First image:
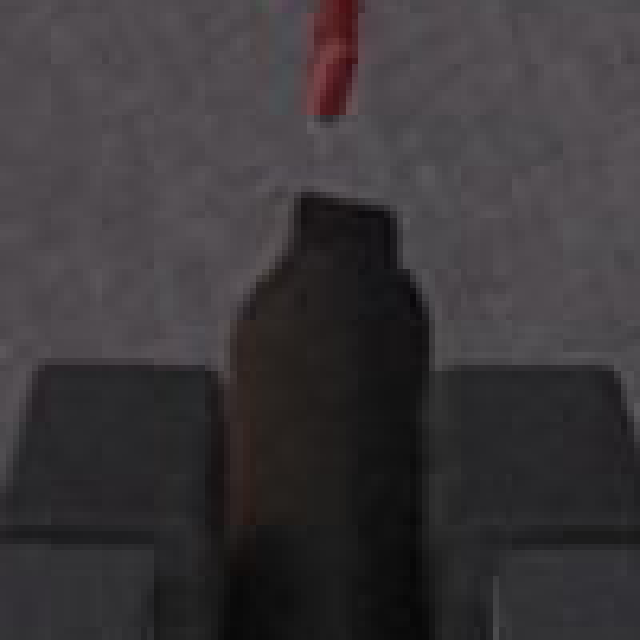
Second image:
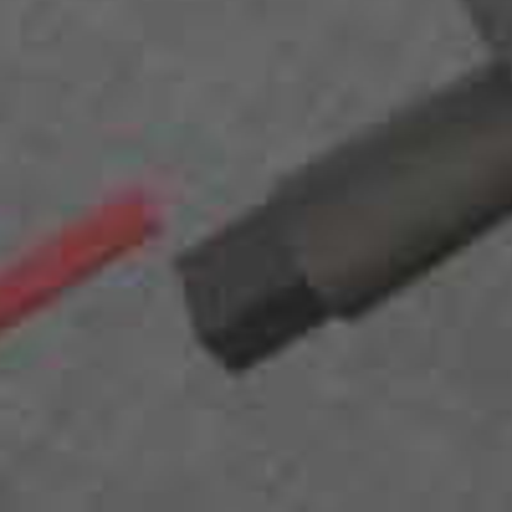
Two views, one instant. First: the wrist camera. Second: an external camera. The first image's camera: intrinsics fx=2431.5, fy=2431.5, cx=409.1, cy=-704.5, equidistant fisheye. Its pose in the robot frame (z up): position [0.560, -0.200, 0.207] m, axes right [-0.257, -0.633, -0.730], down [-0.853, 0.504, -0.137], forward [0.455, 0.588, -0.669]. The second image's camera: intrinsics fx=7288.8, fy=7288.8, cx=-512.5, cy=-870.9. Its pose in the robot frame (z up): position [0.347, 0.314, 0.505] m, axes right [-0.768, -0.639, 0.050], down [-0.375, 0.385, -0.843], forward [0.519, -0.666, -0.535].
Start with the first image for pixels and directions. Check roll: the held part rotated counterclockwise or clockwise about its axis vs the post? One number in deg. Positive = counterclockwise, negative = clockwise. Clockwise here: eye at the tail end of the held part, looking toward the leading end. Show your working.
Across its leading end, its midline runs from (281, 253) to (381, 273)
Matched to the post, that would run from (282, 252) to (381, 274)
So it's rolled about 2° counterclockwise
Final answer: +2
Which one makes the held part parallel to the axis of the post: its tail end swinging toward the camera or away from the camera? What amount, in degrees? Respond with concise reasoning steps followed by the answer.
Leading end at (331, 263)
30 mm back along its center line: (327, 531)
If it were straight, that would be at (317, 529)
The difference has a component of 1.5 px away from the camera
At about 15.62 px/mm, that's 1.5 / 15.62 = 0.1 mm
Its tail end leans asin(0.1 / 30) = 0° that way
Final answer: 0°
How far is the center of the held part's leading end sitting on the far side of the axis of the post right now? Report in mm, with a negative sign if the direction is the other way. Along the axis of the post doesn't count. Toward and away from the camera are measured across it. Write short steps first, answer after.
The first image: leading end at (331, 263), post at (332, 85)
The second image: leading end at (204, 318), post at (155, 202)
Let g be the gap along the axis, d the offset away from the first image's camera, and s the offset to the right in the first image
s ≈ 0.6 mm
In the first image it looks 11.3 mm out along the axis: 0.4 g + 0.92 d = 11.3
In the second image it looks -1.7 mm out along the axis: 0.96 g - 0.17 d + 0.21 s = -1.7
Solving: g = 0.3 mm, d = 12.2 mm
Final answer: +12.2
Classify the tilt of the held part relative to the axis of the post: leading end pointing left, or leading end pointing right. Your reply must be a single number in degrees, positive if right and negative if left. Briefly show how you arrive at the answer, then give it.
Leading end at (331, 263)
30 mm back along its center line: (327, 531)
If it were straight, that would be at (317, 529)
The difference has a component of 10.8 px right
At about 19.74 px/mm, that's 10.8 / 19.74 = 0.5 mm
Its tail end leans asin(0.5 / 30) = 1° that way, so its leading end points left
Final answer: -1
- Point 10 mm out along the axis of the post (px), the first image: (328, 155)
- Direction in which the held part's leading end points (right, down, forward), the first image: [-0.02, -0.09, 1.00]
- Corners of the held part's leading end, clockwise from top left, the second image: (171, 256), (213, 298), (237, 379), (195, 337)
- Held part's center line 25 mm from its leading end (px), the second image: (458, 161)
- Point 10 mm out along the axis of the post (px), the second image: (253, 139)
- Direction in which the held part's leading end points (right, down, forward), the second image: [-0.80, 0.55, 0.25]
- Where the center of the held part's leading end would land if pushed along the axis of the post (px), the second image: (202, 319)
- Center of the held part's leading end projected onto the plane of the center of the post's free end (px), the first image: (332, 262)
